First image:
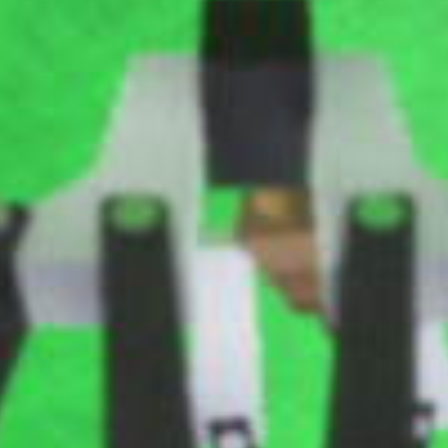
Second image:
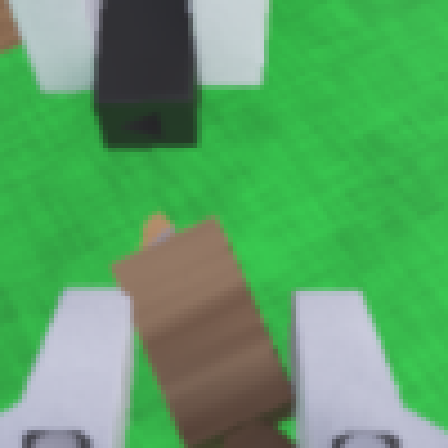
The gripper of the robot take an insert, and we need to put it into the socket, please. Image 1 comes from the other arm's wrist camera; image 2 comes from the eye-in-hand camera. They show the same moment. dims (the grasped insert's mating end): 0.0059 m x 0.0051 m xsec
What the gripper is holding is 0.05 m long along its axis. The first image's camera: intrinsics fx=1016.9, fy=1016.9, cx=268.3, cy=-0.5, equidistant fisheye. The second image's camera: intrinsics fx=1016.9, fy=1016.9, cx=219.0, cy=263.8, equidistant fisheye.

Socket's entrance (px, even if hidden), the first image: (257, 156)
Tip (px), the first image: (267, 192)
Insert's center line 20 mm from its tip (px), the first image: (313, 260)
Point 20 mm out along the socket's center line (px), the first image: (258, 240)
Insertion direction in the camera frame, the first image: [0.00, -0.75, -0.67]
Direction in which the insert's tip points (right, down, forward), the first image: [-0.37, -0.68, -0.63]
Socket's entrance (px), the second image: (146, 126)
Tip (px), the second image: (156, 217)
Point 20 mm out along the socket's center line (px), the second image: (140, 261)
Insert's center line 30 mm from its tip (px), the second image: (243, 423)
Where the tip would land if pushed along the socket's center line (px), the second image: (159, 138)
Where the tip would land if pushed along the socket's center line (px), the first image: (267, 138)
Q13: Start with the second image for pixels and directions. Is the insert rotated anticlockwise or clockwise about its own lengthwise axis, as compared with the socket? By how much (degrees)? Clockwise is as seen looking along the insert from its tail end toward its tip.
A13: Unclear from this view: probably between 10° clockwise and 21° anticlockwise. A closer look or another angle would help.
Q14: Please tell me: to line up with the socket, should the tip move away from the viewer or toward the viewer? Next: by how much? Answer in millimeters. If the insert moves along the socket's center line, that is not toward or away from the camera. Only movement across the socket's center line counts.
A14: Toward, 2.9 mm
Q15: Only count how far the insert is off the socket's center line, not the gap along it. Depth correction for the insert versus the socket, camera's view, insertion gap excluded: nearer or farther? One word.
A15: nearer
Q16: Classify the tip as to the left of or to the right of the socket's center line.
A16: Right
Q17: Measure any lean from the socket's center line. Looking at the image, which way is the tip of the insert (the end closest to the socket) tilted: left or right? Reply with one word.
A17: left
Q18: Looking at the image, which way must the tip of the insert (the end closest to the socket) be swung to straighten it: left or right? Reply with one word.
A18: right
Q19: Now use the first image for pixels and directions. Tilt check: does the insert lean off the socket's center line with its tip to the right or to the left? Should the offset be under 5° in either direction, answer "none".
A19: Left
